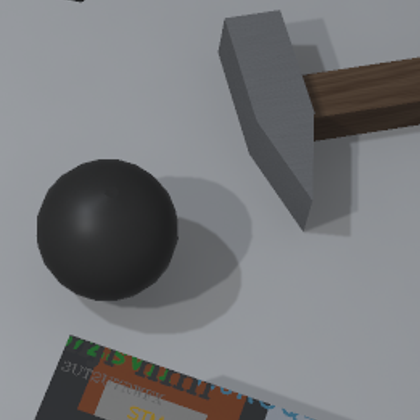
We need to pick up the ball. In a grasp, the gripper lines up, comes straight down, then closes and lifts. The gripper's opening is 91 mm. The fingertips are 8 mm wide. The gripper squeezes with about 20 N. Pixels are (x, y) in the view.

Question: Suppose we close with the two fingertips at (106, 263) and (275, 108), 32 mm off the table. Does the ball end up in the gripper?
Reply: No.
